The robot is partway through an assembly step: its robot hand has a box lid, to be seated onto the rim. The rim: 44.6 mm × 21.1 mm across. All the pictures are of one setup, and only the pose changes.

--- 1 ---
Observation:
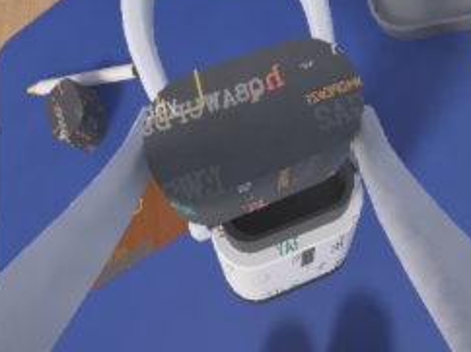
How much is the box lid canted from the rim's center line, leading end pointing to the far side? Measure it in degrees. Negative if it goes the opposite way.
5
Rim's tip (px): [286, 186]

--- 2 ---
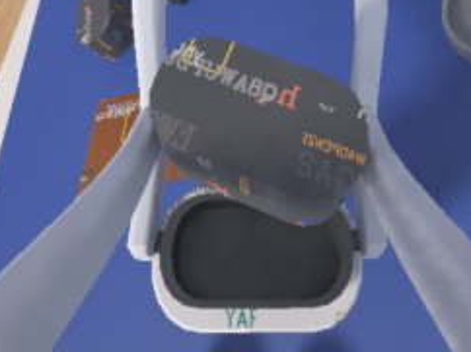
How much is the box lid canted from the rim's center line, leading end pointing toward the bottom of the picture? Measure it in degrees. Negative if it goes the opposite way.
2
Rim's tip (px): [257, 246]

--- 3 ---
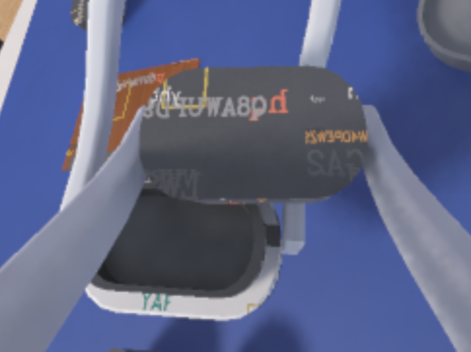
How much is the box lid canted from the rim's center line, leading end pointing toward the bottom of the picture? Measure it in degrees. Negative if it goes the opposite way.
-5
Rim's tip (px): [171, 236]

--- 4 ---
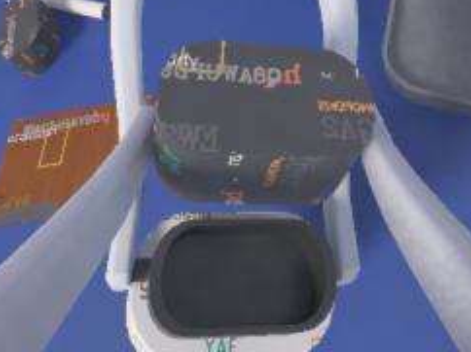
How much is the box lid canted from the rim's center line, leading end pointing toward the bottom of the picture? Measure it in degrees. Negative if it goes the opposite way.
7
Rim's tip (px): [246, 273]

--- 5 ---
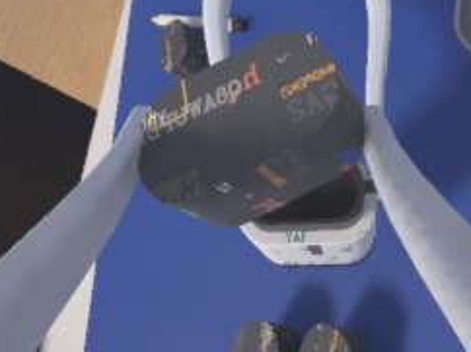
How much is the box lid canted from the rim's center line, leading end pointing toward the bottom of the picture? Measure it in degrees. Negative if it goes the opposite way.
1
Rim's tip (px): [301, 187]

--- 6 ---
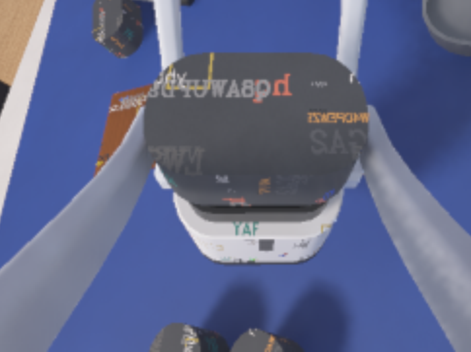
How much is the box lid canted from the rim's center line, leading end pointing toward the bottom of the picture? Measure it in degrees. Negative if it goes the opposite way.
0
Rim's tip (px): [258, 170]

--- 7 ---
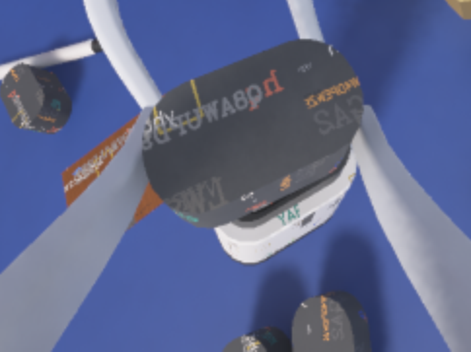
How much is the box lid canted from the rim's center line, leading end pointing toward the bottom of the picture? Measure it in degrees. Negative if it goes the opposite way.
-3
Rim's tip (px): [284, 159]

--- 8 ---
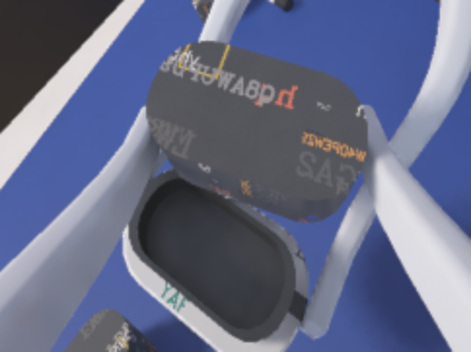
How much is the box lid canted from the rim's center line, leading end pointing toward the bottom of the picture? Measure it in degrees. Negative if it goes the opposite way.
-1
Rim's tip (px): [209, 247]
